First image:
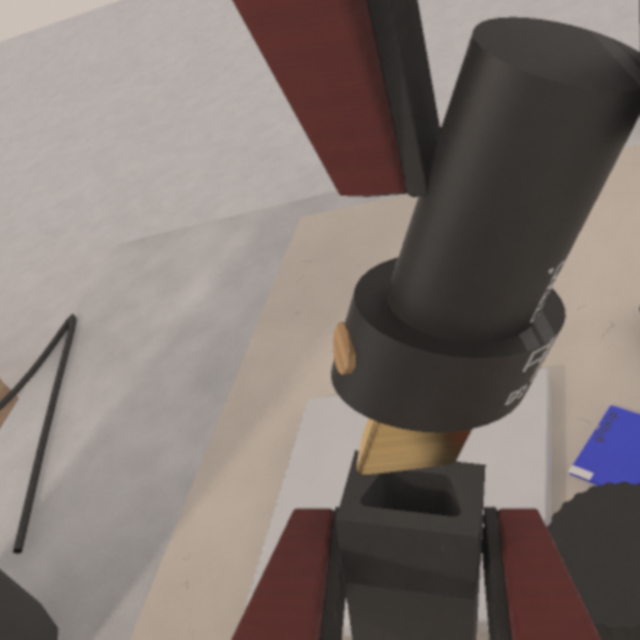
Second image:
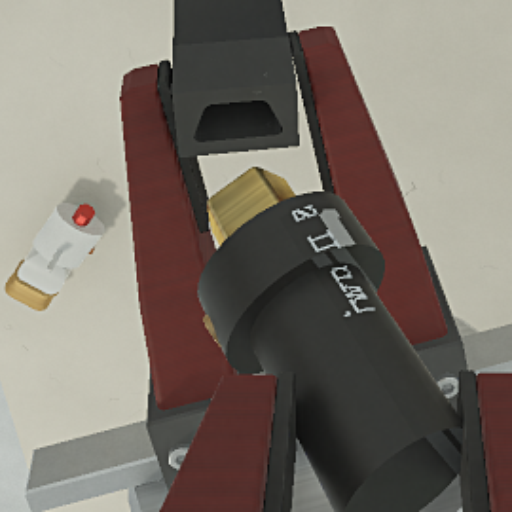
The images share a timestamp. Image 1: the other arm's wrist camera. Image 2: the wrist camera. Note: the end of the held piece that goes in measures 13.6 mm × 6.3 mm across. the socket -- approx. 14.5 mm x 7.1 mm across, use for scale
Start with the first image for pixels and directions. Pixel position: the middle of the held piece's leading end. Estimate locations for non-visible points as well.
x=401, y=449

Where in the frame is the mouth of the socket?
x=413, y=491

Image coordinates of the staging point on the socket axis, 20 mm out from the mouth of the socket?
x=409, y=393

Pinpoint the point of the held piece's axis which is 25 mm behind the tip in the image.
x=458, y=314

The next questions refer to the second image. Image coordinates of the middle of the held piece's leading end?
x=240, y=193

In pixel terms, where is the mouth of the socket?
x=237, y=120

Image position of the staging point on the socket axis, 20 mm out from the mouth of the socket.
x=243, y=195

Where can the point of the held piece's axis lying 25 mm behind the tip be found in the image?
x=301, y=299

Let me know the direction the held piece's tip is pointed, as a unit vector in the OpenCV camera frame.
[-0.45, -0.45, 0.77]

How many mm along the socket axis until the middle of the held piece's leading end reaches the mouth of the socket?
13.9 mm

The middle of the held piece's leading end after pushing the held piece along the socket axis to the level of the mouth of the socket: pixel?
x=236, y=142

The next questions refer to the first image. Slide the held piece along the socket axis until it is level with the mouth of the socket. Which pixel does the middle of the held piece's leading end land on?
x=404, y=515

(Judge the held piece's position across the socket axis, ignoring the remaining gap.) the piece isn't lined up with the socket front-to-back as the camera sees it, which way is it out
forward, toward the camera

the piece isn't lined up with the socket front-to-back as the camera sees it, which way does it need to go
back, away from the camera

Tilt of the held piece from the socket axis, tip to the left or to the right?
Left

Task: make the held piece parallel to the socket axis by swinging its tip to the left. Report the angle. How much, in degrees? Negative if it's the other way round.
-16

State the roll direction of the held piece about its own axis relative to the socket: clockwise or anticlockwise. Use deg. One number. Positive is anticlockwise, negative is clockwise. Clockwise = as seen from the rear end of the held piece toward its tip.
27

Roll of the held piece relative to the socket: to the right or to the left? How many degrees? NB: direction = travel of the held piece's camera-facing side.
27° right

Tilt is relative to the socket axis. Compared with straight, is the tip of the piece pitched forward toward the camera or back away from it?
The tip is pitched back away from the camera.

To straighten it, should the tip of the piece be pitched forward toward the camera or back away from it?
The tip should be pitched forward toward the camera.
